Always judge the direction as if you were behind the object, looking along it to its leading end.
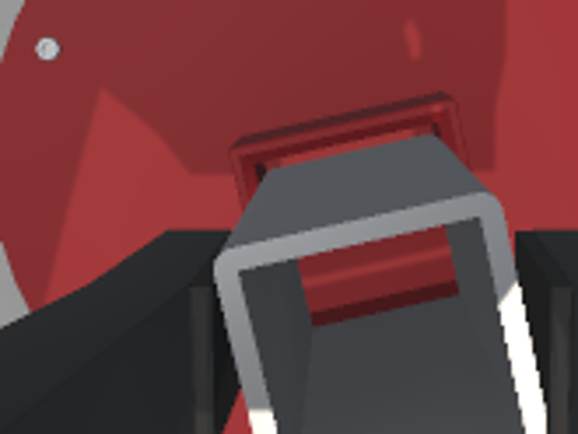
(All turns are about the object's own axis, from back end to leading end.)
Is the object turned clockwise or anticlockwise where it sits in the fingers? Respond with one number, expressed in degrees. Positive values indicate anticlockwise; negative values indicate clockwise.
13
